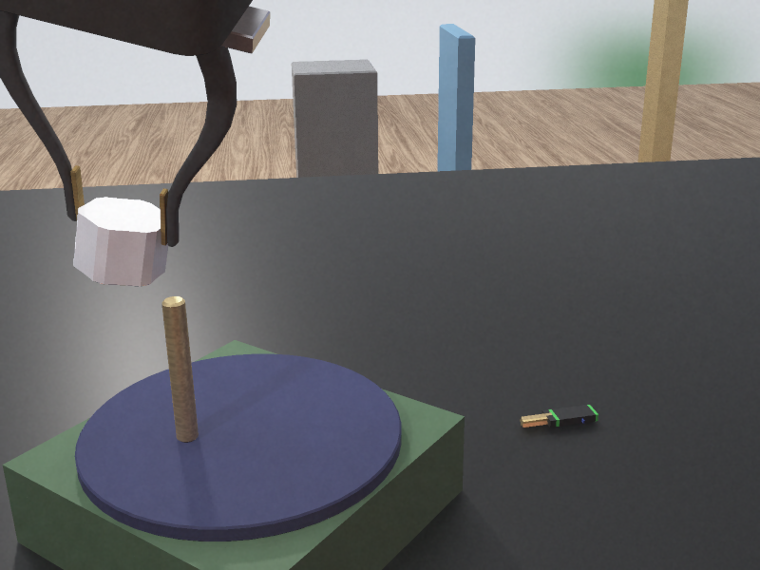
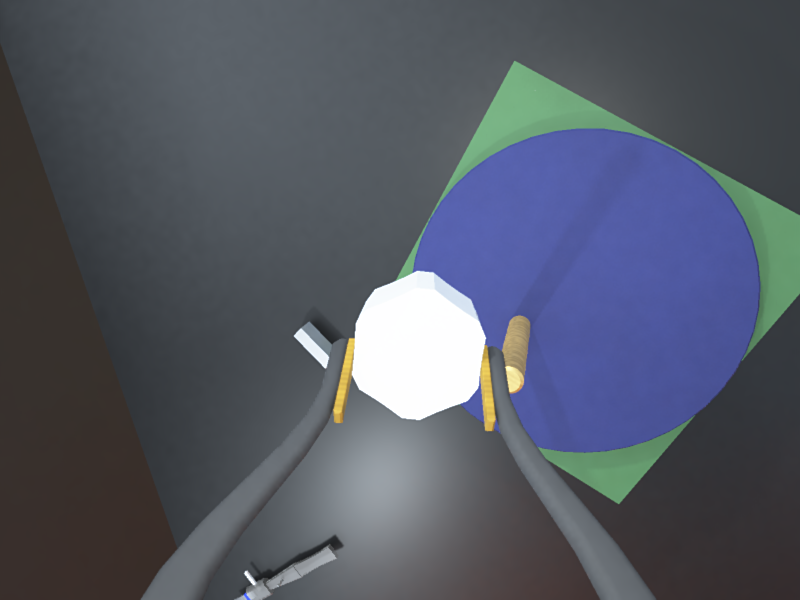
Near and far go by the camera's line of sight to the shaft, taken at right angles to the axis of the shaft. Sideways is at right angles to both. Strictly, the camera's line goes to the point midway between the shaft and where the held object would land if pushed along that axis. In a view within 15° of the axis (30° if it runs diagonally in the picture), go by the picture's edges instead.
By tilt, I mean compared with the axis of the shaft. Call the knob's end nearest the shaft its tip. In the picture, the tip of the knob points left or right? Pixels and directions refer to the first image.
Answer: left
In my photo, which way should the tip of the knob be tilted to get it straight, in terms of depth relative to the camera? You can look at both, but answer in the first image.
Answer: Toward the camera
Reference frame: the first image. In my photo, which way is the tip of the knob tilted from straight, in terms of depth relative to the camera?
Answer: Away from the camera
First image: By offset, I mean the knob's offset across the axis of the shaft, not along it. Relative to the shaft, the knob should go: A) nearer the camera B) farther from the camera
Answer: A
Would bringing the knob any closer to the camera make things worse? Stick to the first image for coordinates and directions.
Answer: No
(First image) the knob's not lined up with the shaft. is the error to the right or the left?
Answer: to the left
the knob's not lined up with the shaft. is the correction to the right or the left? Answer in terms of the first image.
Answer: to the right
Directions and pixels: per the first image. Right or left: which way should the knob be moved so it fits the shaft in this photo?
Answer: right
